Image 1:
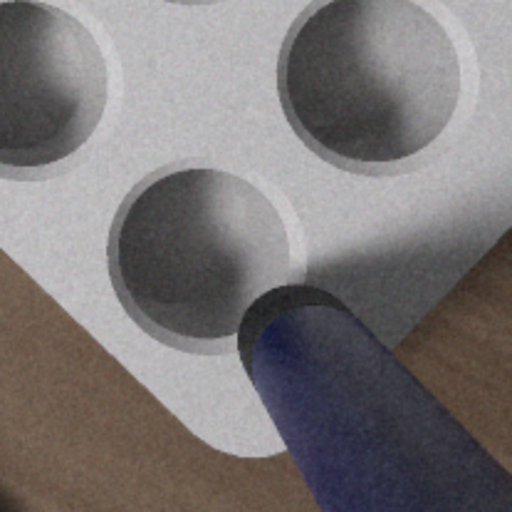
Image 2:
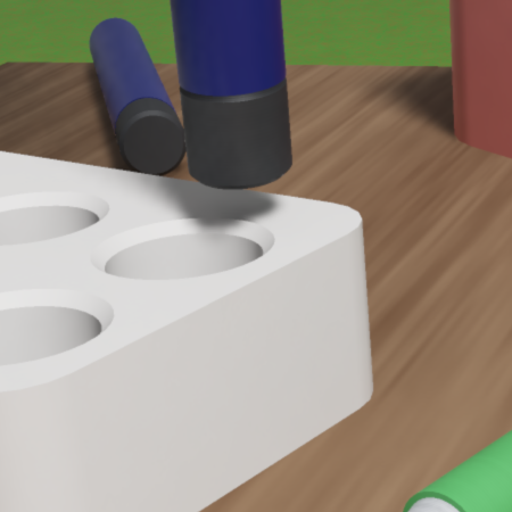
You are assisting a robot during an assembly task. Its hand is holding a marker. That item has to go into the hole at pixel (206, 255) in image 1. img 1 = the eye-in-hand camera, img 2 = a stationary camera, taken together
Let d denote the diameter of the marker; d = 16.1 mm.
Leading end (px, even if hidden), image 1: (298, 343)
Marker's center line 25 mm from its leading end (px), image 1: (334, 391)
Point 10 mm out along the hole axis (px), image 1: (222, 268)
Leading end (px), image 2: (240, 171)
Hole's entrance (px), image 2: (182, 247)
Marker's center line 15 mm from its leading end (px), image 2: (232, 77)
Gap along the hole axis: 8 mm
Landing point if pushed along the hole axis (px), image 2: (245, 219)
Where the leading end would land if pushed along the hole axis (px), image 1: (283, 330)
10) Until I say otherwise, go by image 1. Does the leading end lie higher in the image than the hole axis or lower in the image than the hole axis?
Lower
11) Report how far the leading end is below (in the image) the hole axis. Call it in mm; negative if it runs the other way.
10
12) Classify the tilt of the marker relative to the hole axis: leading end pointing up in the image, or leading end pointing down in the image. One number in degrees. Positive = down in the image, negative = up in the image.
-0.2
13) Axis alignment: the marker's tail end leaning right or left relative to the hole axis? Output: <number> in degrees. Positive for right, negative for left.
-6.0
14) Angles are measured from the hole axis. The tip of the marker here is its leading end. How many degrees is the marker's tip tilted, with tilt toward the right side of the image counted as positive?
6.0°
